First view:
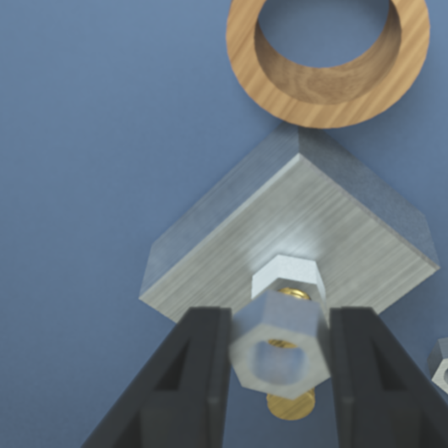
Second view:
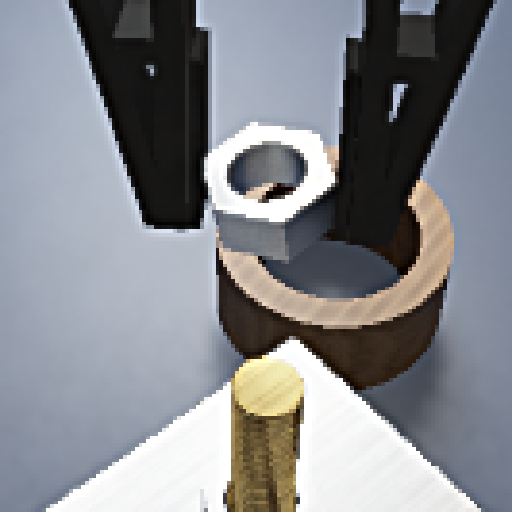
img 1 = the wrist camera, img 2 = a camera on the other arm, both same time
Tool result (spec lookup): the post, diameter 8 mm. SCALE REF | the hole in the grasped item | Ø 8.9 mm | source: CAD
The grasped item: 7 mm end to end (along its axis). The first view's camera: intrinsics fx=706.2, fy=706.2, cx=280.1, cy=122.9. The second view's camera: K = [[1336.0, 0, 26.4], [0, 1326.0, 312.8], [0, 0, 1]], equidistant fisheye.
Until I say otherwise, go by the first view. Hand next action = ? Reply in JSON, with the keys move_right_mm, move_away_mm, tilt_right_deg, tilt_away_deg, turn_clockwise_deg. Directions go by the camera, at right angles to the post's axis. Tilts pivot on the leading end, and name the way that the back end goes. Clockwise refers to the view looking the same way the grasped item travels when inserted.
{"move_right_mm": 1.0, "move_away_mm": 20.6, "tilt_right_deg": 7, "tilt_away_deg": -1, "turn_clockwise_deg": 0}
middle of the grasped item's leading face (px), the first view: (283, 326)
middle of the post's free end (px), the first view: (290, 405)
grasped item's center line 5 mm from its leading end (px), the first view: (279, 352)
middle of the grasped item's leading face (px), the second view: (273, 213)
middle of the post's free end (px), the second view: (268, 386)
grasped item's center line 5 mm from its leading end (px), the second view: (268, 182)
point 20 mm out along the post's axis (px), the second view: (274, 260)
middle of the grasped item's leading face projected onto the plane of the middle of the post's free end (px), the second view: (273, 233)
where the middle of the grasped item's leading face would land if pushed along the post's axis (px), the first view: (283, 309)
